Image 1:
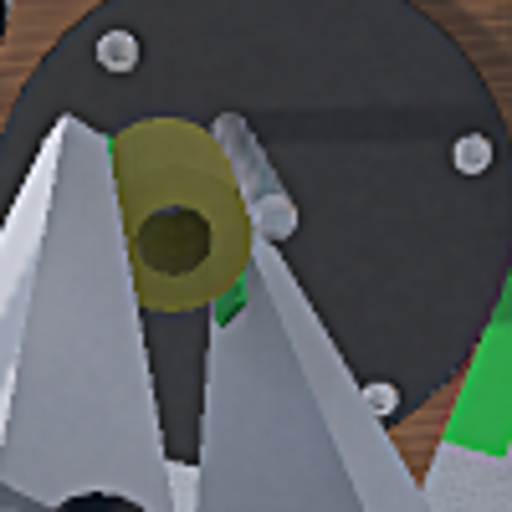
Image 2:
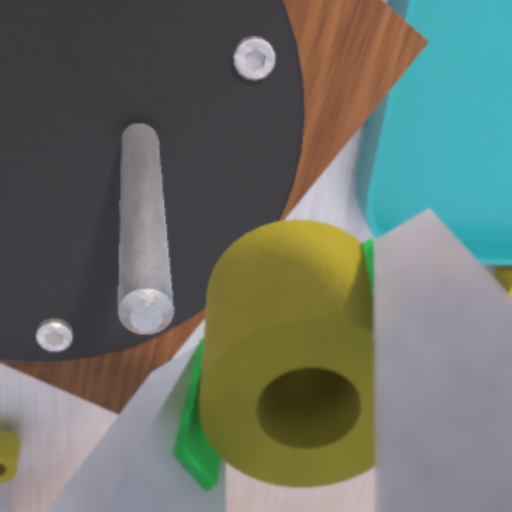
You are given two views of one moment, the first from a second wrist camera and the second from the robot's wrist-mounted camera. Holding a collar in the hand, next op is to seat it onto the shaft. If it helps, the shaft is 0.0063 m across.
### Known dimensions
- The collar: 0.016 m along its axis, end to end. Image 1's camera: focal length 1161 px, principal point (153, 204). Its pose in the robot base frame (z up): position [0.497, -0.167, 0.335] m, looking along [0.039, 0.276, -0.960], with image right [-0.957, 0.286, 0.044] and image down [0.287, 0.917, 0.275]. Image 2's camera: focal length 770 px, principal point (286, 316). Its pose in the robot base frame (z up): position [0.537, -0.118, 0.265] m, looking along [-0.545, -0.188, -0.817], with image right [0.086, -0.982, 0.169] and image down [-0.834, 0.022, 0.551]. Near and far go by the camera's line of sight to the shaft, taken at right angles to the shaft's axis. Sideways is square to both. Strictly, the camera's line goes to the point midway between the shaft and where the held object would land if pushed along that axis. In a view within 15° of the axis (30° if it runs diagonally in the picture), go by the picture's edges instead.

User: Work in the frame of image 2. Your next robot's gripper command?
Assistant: Tilt the collar's rear end 7 degrees right, pivoting on its leading end. Shift the collar 15.2 mm left and 9.7 mm away from the camera. Then guide it straight on.
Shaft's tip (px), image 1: (274, 220)
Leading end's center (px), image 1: (162, 184)
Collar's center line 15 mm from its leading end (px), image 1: (174, 238)
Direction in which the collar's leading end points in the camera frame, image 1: [-0.07, -0.38, 0.92]
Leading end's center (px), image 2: (295, 298)
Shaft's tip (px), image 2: (146, 318)
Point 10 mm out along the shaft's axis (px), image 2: (148, 372)
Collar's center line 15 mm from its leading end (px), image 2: (308, 403)
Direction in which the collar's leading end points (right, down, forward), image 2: [-0.05, -0.54, 0.84]
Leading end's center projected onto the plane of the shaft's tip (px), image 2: (270, 221)
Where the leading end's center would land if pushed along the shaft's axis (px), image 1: (156, 152)
